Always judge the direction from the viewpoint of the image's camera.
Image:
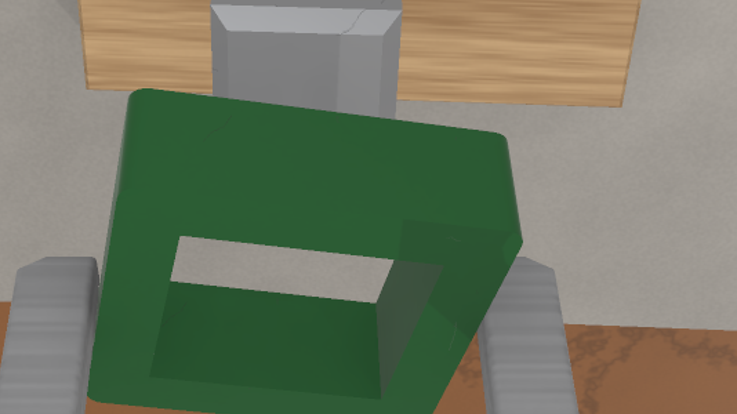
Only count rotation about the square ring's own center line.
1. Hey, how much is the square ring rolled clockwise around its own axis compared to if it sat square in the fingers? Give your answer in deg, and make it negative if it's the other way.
11
